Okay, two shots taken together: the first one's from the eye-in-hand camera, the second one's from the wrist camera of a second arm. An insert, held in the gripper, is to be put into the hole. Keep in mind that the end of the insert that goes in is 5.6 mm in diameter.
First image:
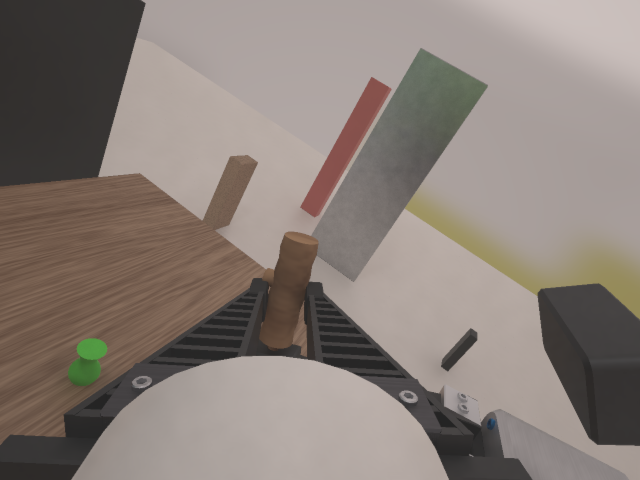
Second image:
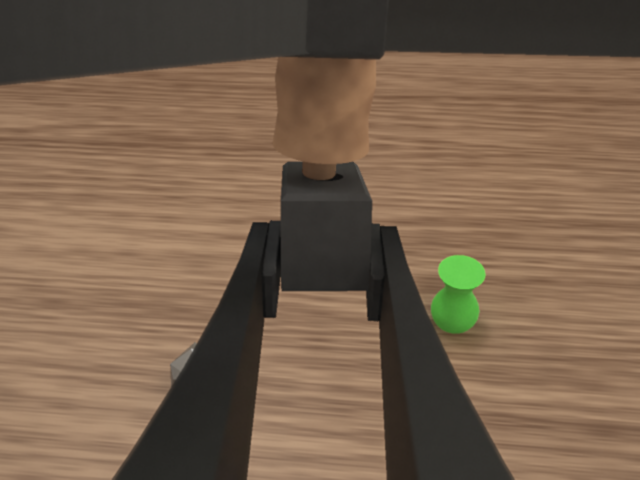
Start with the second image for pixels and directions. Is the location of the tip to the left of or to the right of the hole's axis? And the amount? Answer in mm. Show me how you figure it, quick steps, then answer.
Tip at [318, 173], hole at [325, 176]
Gap along the axis ≈ 0.6 mm
Pushed straight in, it lands at [318, 177]
Its miss has a component of 6.9 px left
Scale that way ≈ 5.92 px/mm
Offset = 6.9 / 5.92 = 1.2 mm
Answer: 1.2 mm left
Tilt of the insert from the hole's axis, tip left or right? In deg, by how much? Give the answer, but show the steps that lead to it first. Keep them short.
Tip at [318, 173]
10 mm back along its center line: [322, 116]
If it were straight, that would be at [319, 113]
The difference has a component of 3.7 px right
At about 6.16 px/mm, that's 3.7 / 6.16 = 0.6 mm
Its back end leans asin(0.6 / 10) = 3° that way, so its tip points left
Answer: 3° left
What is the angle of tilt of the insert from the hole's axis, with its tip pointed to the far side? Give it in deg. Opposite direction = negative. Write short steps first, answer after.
If it were straight, the insert would be seen about 76° from end-on
It's seen about 67° from end-on
Its back end leans 76 - 67 = 9° to the near side, so its tip points to the far side
Answer: 9
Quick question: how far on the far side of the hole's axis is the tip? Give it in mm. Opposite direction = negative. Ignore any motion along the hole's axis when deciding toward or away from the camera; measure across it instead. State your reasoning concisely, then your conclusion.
The second image: tip at [318, 173], hole at [325, 176]
The first image: tip at [273, 347], hole at [273, 347]
Let g be the gap along the axis, d the offset away from the second image's camera, and s the offset to the right in the second image
s ≈ -1.2 mm
In the second image it looks 0.5 mm out along the axis: 0.97 g + 0.24 d = 0.5
In the first image it looks -0.1 mm across the axis (right is positive): -0.93 d + 0.36 s = -0.1
Solving: g = 0.6 mm, d = -0.4 mm
Answer: -0.4
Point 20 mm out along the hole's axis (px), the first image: [276, 308]
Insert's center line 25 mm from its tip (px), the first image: [285, 299]
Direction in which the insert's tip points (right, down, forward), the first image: [-0.25, 0.93, 0.28]
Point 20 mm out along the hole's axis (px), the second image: [327, 54]
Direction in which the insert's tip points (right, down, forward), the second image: [-0.07, 0.88, 0.46]
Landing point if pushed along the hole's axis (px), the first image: [273, 348]
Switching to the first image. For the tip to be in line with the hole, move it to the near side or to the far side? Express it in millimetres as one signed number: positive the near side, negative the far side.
-1.2
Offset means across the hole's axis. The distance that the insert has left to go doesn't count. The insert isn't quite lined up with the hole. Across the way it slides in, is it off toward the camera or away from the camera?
toward
